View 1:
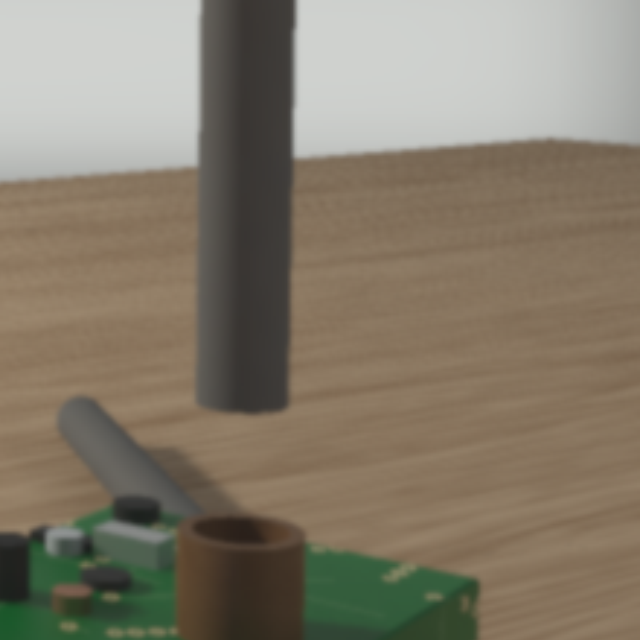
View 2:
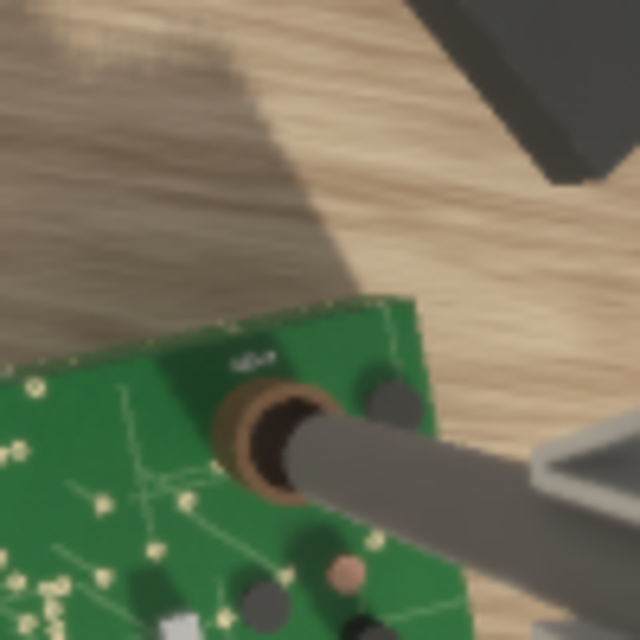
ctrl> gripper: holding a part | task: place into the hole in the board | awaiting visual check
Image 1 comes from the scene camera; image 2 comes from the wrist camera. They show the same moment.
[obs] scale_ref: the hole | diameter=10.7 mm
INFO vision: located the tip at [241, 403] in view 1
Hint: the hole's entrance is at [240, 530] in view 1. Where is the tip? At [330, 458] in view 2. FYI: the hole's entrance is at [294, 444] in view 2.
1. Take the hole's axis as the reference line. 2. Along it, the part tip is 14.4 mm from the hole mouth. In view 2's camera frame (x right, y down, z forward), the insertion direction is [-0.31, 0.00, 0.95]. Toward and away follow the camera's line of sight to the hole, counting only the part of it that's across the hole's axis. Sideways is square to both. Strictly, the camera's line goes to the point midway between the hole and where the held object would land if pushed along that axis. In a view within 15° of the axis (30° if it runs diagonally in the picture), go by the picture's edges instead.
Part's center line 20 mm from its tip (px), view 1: [244, 224]
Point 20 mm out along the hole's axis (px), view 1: [243, 354]
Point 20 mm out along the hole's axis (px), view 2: [345, 462]
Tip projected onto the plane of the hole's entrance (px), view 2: [294, 446]
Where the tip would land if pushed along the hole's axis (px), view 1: [239, 530]
